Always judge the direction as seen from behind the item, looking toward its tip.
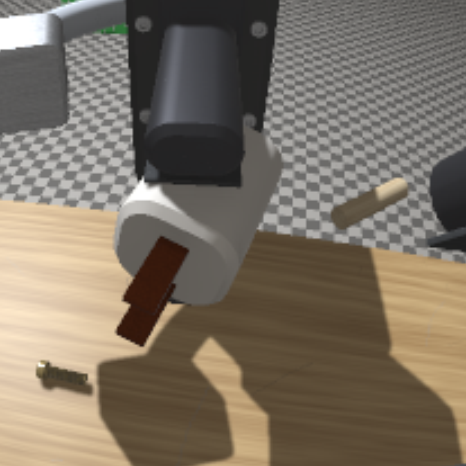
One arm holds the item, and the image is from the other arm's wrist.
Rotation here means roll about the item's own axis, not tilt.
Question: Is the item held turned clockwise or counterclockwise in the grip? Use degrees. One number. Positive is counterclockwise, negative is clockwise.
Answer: 12
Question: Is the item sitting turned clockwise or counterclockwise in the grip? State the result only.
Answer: counterclockwise
